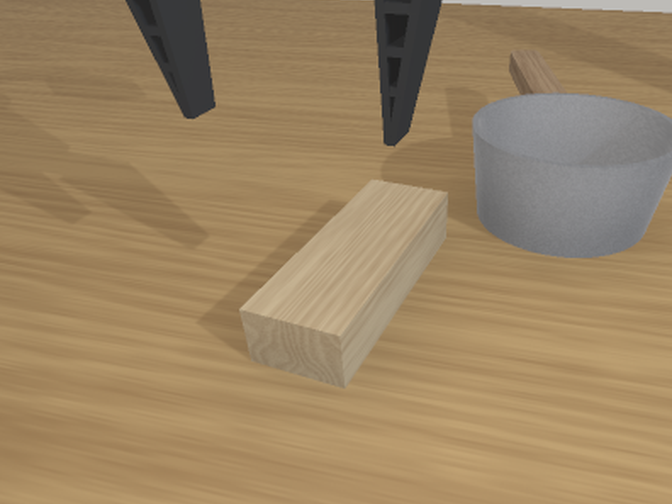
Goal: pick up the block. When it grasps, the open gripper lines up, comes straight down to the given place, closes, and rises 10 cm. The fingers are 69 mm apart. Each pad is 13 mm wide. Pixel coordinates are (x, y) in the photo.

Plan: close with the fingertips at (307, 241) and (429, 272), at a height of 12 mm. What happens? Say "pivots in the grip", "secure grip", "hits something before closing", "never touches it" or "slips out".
secure grip
